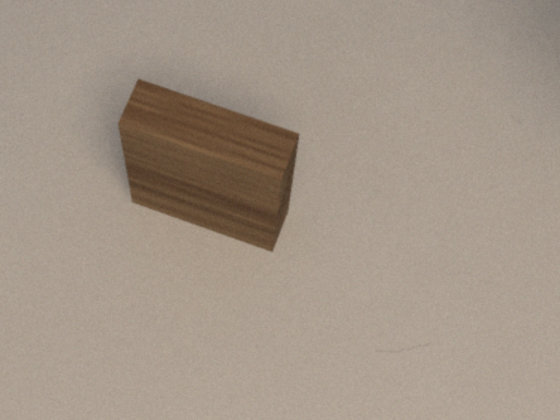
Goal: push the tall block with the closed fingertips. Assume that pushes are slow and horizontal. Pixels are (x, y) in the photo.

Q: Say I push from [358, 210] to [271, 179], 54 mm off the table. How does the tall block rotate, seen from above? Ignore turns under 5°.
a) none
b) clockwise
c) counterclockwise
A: a

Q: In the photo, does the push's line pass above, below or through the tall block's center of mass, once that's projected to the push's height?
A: Through it

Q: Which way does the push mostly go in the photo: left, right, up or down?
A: left
